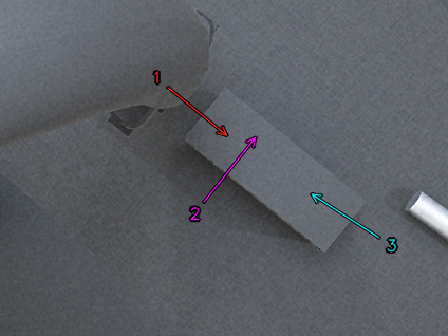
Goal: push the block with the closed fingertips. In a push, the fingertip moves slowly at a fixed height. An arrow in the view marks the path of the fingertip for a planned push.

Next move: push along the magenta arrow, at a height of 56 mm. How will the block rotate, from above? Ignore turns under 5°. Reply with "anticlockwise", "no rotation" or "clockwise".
clockwise
